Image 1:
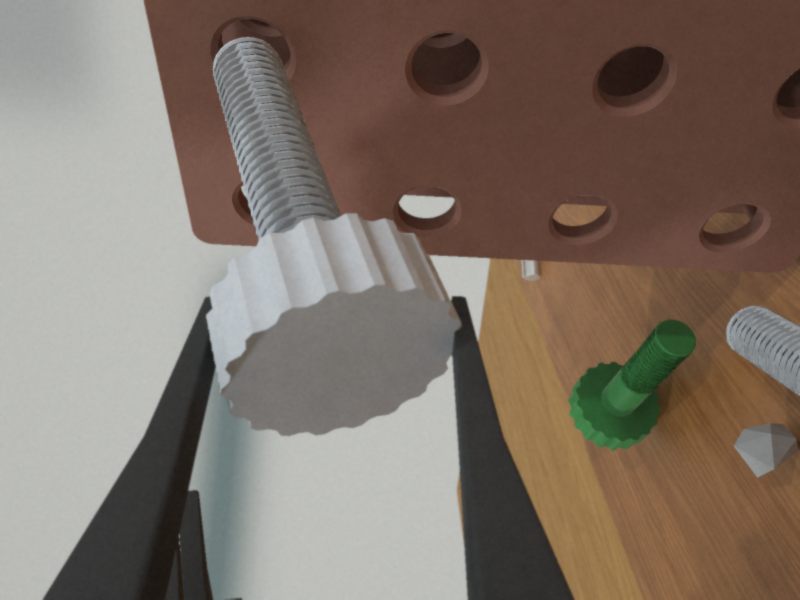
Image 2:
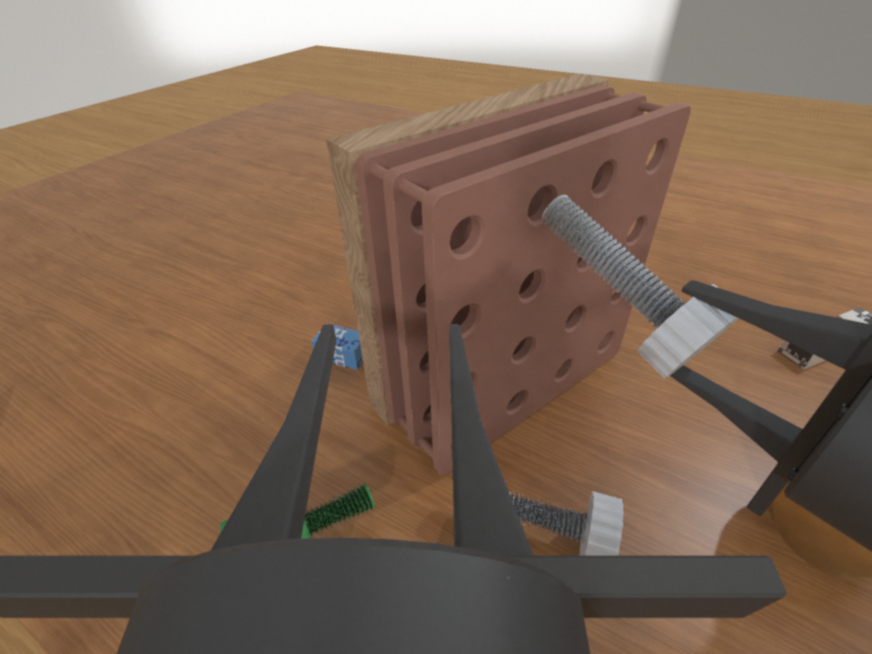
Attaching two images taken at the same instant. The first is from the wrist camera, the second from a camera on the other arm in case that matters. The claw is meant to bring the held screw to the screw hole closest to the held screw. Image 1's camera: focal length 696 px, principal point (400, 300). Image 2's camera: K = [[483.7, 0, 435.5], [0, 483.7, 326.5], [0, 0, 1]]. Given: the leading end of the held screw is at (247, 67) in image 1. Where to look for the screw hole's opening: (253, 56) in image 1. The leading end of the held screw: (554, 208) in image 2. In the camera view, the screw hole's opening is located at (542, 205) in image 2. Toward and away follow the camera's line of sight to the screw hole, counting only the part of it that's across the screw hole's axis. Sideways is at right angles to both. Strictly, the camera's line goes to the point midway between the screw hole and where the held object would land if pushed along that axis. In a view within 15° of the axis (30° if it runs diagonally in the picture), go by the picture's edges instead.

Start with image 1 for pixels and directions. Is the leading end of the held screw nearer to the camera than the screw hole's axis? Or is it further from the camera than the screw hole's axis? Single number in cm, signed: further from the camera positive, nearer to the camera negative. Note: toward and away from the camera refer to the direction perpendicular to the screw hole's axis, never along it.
-0.07
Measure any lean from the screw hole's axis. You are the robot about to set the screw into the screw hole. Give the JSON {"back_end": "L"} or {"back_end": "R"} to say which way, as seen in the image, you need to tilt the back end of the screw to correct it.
{"back_end": "L"}
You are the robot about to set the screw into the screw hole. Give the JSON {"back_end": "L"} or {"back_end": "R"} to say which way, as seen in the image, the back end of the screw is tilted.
{"back_end": "R"}
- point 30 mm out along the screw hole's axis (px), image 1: (233, 133)
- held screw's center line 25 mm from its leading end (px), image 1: (268, 133)
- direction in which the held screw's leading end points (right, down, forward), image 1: [-0.31, -0.74, 0.59]
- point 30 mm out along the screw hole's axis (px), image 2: (595, 229)
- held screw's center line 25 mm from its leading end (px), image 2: (592, 244)
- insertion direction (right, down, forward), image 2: [-0.61, -0.50, 0.61]
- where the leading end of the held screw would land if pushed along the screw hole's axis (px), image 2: (544, 203)
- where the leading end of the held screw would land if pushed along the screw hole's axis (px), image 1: (250, 53)
